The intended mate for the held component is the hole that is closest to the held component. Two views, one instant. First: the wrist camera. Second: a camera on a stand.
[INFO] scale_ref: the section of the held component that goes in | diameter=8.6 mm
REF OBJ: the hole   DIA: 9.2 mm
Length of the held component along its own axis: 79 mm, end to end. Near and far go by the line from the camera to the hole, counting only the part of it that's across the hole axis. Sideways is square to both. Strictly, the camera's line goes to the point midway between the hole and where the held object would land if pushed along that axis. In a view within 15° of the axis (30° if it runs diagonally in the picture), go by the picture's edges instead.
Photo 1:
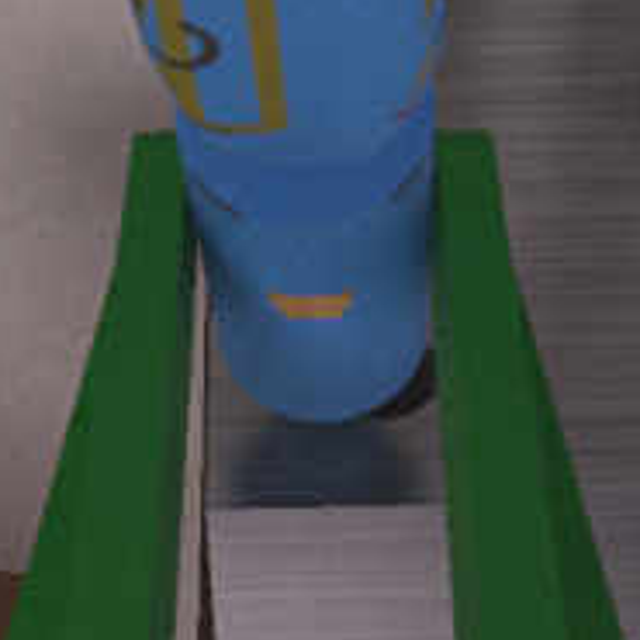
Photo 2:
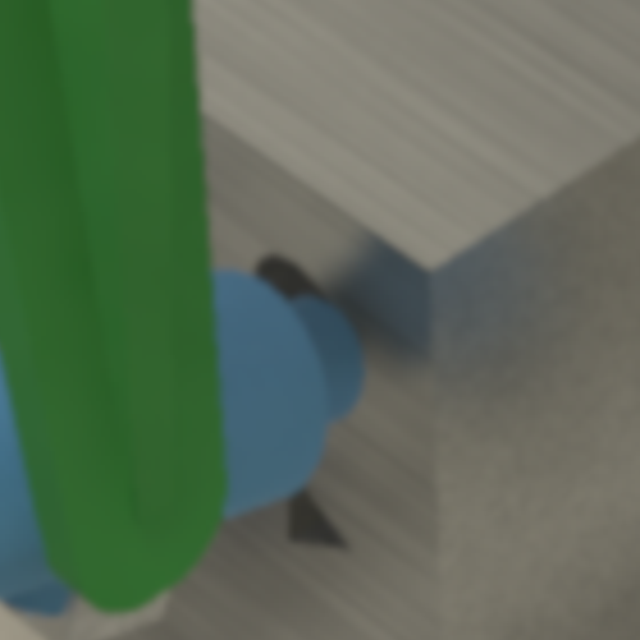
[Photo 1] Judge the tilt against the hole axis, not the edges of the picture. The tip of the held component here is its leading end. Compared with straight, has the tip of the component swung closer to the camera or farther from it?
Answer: farther
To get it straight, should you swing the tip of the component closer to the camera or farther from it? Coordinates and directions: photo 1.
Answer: closer
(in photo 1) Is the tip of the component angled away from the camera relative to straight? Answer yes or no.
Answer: yes
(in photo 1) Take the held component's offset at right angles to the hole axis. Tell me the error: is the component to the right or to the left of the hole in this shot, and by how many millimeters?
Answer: To the left, 4.4 millimeters
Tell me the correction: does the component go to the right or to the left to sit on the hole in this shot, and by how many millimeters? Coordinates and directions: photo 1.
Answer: To the right, 4.4 millimeters
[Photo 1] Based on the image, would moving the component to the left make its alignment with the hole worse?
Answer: Yes
